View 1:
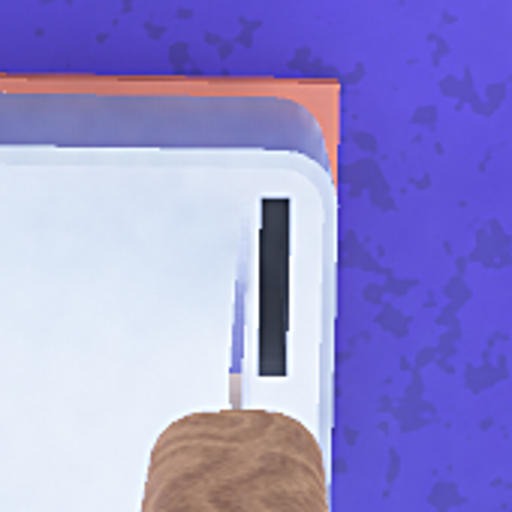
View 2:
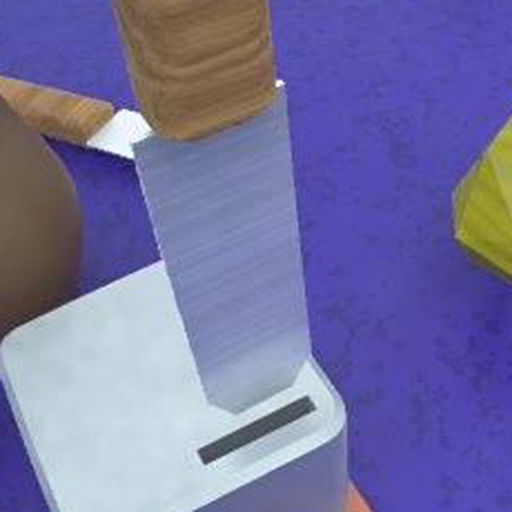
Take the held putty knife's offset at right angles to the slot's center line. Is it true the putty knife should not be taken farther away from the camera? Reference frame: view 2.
Yes

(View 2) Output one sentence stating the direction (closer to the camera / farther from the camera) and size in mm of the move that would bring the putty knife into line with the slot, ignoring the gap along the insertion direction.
Move it 4.3 mm closer to the camera.

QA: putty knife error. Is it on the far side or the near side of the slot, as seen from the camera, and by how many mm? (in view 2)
Far side, 4.3 mm

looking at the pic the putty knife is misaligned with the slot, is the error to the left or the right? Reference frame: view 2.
to the right

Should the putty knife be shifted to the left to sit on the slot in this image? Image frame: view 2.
Yes
